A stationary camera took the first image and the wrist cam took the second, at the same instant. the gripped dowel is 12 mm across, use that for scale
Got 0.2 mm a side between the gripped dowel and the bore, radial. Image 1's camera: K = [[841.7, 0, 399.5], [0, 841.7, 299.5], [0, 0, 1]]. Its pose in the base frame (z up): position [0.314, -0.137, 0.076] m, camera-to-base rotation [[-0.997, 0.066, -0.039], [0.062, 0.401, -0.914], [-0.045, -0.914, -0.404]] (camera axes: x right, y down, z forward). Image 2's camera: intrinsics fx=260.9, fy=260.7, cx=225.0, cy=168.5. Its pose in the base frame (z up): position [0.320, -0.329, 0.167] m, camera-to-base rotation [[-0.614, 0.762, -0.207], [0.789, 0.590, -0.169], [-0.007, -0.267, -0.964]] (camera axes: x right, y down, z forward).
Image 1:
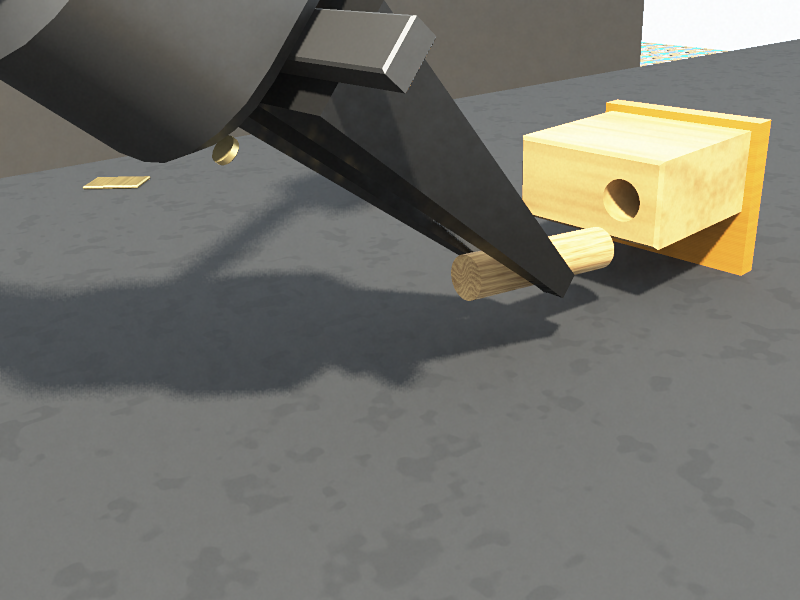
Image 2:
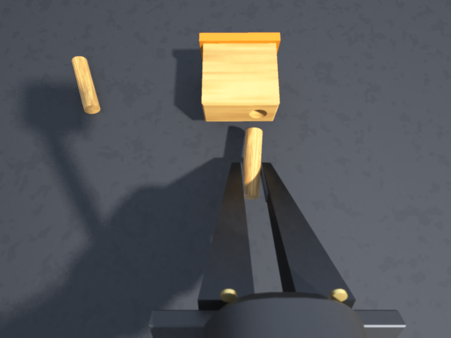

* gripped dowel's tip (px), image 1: [597, 247]
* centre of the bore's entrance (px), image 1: [621, 200]
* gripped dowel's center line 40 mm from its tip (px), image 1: [493, 271]
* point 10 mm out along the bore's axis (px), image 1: [599, 208]
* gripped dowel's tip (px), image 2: [254, 131]
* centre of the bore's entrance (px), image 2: [258, 114]
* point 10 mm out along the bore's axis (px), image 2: [258, 127]
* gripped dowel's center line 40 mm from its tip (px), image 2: [250, 183]
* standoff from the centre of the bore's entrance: 8 mm
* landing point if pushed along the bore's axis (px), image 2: [253, 122]
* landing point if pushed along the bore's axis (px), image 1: [613, 240]
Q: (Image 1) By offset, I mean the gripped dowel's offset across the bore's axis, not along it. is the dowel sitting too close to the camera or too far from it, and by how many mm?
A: too far from the camera, 8 mm
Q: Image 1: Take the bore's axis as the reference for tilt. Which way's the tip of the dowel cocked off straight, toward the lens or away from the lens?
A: Toward
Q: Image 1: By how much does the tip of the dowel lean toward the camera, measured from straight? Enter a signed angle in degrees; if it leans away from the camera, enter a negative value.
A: 2°
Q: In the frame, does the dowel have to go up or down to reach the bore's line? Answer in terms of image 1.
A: It has to go up in the frame.
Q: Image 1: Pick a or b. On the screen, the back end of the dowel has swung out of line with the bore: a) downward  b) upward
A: b
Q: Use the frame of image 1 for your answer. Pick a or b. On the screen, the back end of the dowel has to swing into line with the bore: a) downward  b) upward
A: a
